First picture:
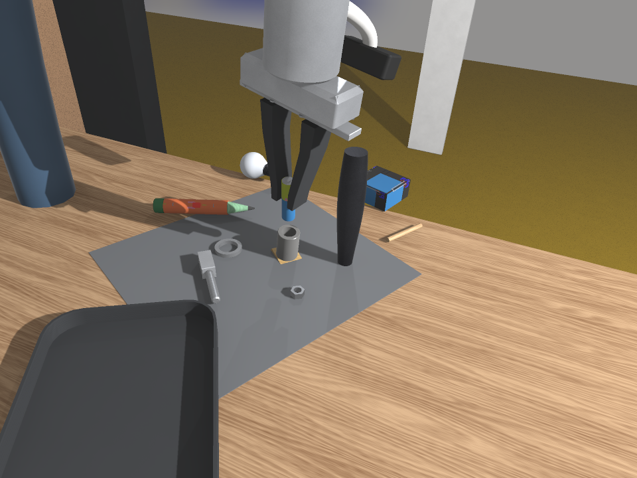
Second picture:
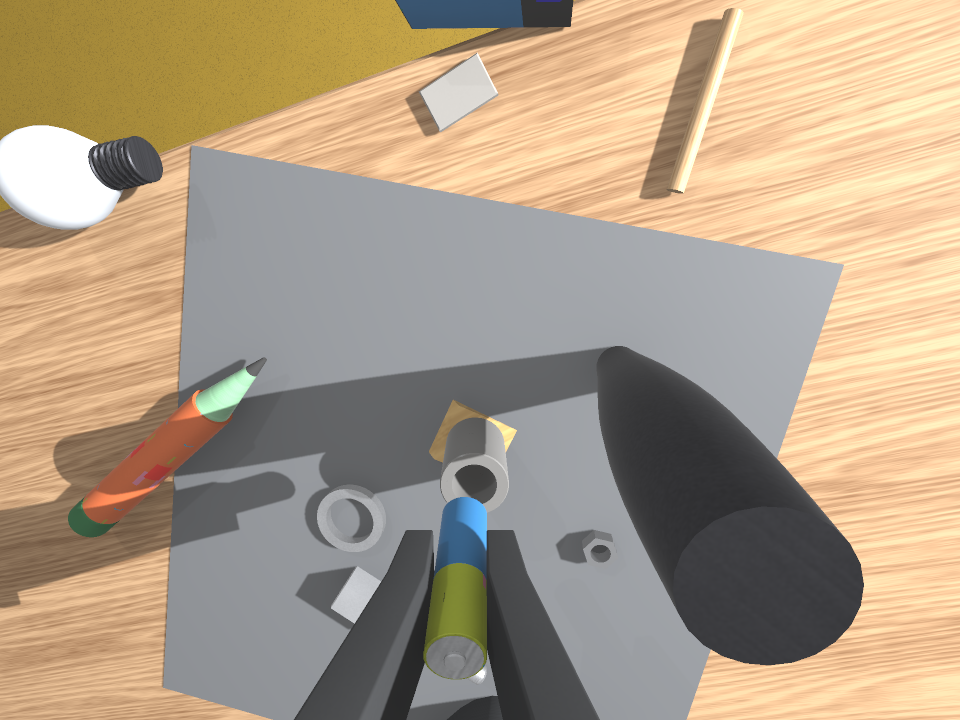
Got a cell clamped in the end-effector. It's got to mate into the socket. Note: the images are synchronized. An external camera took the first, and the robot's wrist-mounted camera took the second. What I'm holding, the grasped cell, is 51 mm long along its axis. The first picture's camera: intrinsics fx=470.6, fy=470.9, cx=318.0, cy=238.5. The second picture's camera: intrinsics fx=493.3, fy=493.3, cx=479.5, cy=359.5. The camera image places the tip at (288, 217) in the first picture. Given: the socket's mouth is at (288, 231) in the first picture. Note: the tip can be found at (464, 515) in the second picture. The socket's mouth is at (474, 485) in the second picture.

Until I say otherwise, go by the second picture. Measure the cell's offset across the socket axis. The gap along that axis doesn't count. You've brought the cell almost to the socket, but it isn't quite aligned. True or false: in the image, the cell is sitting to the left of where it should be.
True

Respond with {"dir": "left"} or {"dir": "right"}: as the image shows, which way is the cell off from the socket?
{"dir": "left"}

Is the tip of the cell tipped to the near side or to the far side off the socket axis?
near side

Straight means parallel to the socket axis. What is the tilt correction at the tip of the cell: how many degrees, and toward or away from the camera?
5° away from the camera
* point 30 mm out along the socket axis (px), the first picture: (290, 210)
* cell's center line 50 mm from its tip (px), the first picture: (288, 180)
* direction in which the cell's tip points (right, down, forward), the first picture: [-0.05, 0.69, 0.72]
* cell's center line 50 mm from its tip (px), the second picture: (455, 658)
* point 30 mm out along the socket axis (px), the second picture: (473, 535)
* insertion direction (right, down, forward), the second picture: [0.00, -0.26, 0.97]
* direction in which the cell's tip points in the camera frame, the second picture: [0.01, -0.34, 0.94]
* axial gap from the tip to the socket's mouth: 19.4 mm
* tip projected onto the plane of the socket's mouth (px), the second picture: (466, 484)
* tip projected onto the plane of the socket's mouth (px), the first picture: (287, 230)
